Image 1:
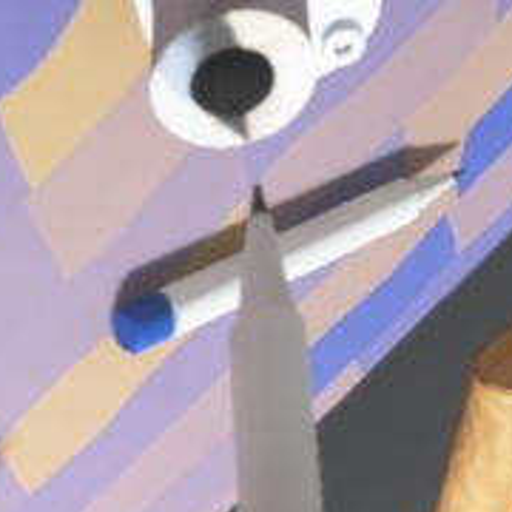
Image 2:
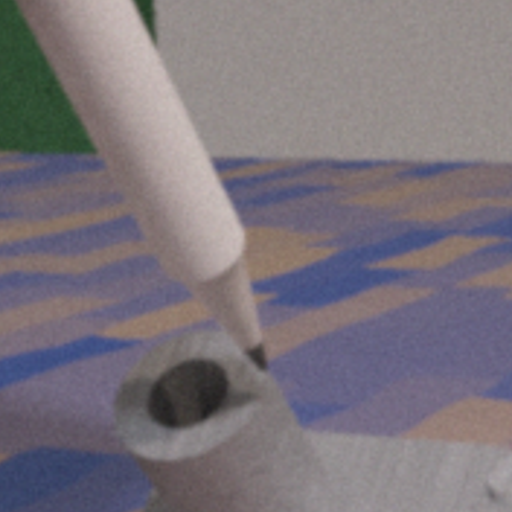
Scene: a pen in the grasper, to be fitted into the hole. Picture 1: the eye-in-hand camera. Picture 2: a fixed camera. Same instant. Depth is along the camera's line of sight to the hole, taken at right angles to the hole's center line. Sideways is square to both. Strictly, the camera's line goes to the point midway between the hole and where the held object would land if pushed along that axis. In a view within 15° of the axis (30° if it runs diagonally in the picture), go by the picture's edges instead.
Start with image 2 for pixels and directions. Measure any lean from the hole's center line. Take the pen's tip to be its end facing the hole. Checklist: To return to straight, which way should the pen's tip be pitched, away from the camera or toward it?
The tip should be pitched 1.6° toward the camera.
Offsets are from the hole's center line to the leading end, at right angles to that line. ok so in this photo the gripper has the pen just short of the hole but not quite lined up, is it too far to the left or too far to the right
too far to the right
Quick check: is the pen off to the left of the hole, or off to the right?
It's off to the right.
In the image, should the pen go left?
Yes
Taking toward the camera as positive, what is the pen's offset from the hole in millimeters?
7.4 mm
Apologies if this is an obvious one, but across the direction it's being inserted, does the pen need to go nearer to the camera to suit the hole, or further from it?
further
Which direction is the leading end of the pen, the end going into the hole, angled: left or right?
left
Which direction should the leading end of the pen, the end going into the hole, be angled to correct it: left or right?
right
